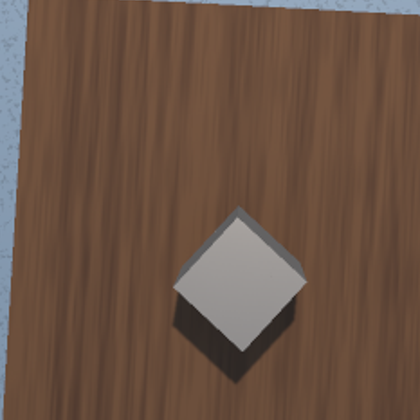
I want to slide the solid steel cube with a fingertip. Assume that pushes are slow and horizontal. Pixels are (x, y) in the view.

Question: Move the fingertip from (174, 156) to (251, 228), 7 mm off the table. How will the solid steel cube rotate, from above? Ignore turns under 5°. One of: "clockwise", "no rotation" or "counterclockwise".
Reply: clockwise
